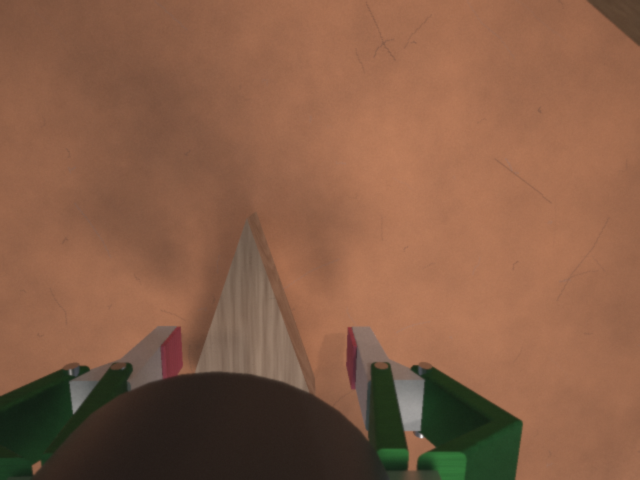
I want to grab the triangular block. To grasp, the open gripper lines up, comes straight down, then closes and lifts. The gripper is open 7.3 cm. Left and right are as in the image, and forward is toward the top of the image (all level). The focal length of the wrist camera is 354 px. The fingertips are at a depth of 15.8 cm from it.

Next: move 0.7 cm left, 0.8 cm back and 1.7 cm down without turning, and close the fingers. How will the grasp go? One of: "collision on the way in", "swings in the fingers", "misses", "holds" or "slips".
holds

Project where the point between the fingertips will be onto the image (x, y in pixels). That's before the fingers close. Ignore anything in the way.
[254, 346]
